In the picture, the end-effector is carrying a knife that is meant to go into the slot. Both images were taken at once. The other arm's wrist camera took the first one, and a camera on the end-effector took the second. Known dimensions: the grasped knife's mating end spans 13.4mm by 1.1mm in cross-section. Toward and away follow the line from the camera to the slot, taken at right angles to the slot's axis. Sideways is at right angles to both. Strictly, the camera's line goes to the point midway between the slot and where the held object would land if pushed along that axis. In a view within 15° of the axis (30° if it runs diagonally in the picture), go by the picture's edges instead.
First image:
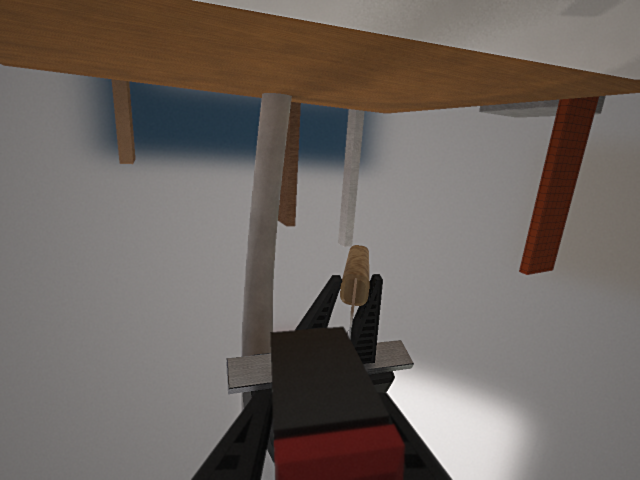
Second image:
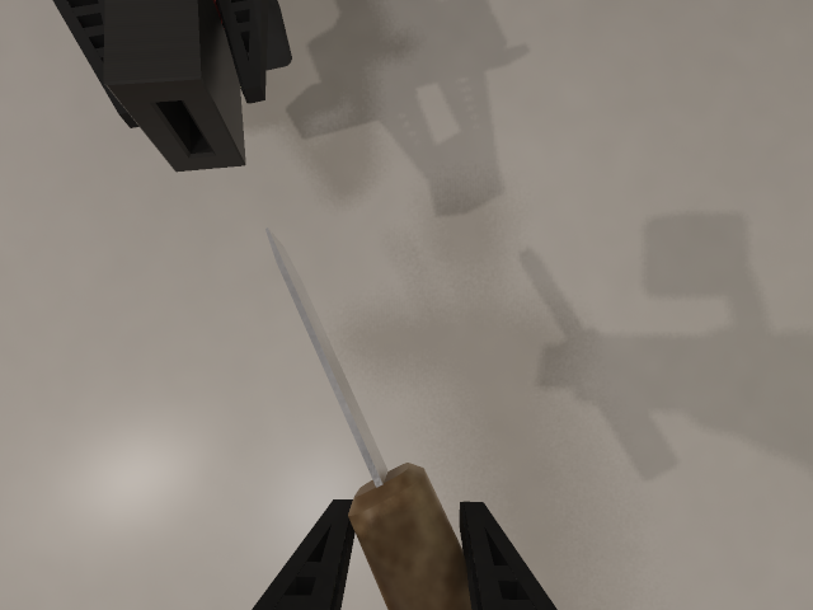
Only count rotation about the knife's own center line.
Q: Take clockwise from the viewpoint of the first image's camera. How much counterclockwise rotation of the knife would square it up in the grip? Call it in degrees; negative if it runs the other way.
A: +1
